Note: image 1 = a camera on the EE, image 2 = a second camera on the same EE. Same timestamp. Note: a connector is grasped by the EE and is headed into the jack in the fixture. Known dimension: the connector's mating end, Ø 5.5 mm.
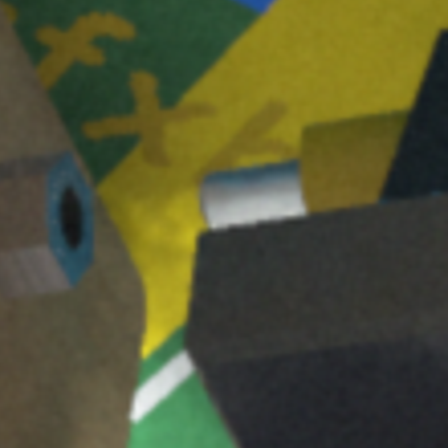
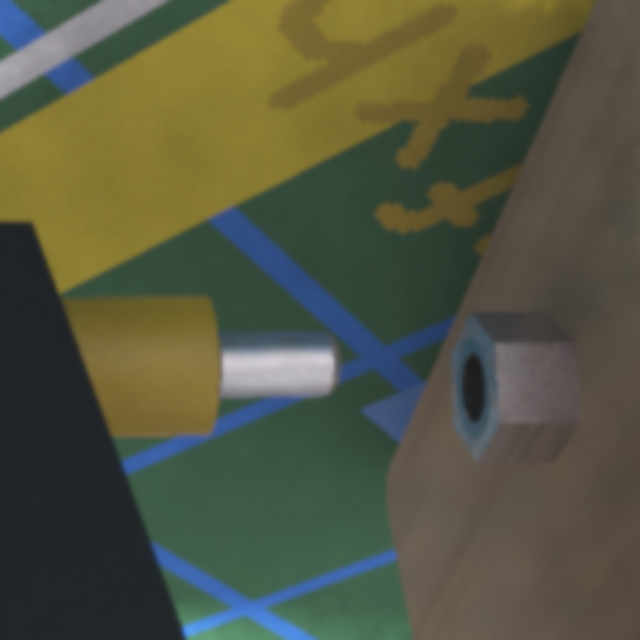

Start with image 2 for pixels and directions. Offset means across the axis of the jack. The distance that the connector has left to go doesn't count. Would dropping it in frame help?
Yes

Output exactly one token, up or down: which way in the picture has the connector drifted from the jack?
up

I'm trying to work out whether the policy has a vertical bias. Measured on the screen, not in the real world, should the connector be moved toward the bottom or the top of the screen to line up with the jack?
Bottom

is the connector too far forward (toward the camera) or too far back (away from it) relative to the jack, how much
too far forward, 1.1 mm

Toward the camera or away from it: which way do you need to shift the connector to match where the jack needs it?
Away
